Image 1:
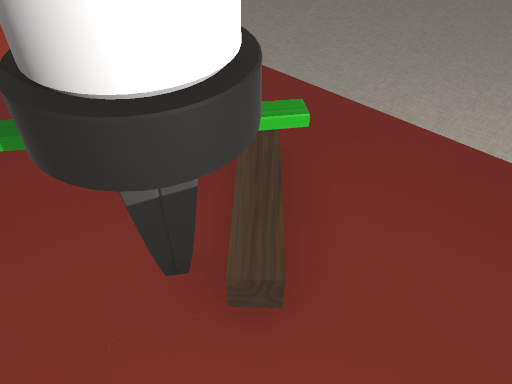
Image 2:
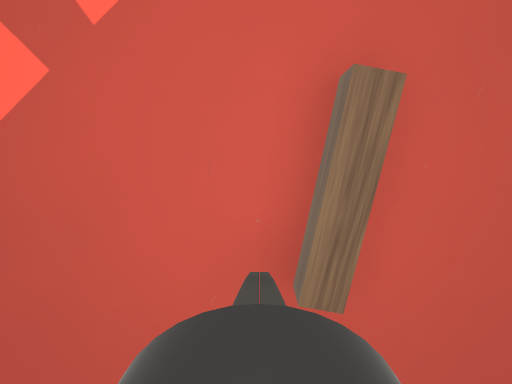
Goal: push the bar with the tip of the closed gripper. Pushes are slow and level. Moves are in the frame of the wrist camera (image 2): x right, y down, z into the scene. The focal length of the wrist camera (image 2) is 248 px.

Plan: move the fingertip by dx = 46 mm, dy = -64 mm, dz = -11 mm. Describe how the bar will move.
It slides along with almost no turn.
